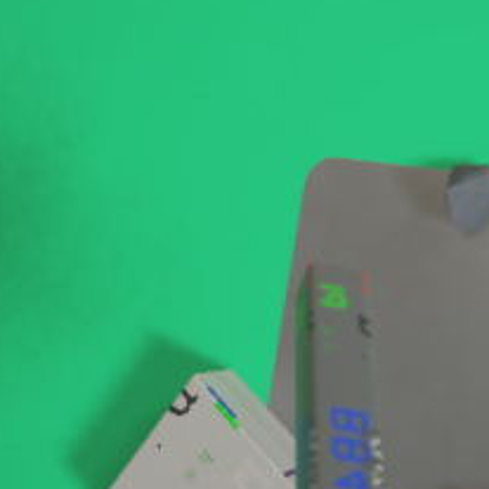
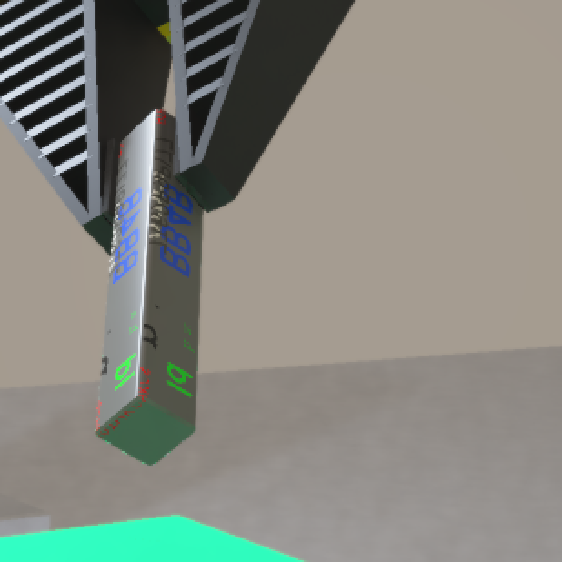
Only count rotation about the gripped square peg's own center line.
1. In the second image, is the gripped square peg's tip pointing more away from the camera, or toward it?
toward
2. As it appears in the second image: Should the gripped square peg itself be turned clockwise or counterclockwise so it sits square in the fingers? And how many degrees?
clockwise, 15°
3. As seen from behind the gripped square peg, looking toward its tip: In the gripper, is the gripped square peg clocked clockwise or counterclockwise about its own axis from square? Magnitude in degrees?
clockwise, 15°
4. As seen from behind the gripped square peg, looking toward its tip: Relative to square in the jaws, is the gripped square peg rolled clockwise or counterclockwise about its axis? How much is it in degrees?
clockwise, 15°
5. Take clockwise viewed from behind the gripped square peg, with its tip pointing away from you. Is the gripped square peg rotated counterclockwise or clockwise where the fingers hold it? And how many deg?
clockwise, 15°
